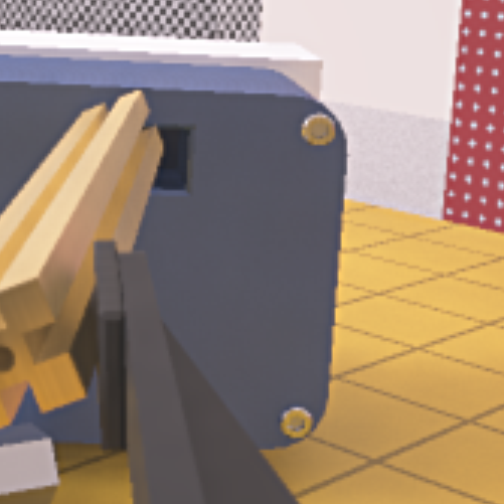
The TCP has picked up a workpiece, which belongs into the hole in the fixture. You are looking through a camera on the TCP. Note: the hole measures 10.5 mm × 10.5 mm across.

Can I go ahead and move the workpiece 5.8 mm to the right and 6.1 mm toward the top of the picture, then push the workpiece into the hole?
Not yet. That move goes the wrong way. Tilt the workpiece's rear end 6.7° to the right, pivoting on its leading end. Turn it 25.0° clockwise, as seen from its rear end. Move the workpiece 5.8 mm to the right and 6.1 mm toward the bottom of the picture. Then guide it straight in.
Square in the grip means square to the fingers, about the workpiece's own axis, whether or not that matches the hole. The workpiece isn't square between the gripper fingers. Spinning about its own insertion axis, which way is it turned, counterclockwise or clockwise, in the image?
counterclockwise
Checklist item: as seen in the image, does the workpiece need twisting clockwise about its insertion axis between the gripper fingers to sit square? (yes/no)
Yes
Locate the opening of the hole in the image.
(157, 159)
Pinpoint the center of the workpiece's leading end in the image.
(123, 129)
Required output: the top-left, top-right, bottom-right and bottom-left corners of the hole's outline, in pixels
(127, 127), (190, 130), (186, 191), (124, 188)
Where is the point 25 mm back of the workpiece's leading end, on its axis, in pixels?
(110, 154)
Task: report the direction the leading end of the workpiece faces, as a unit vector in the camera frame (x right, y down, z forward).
[0.07, -0.14, 0.99]
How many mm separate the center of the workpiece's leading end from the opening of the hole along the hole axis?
Can't tell exactly when looking along the axis: roughly 0 to 9 mm. A side view would help.
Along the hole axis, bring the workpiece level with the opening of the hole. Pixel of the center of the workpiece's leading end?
(122, 123)
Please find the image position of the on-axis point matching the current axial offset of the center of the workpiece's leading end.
(159, 166)
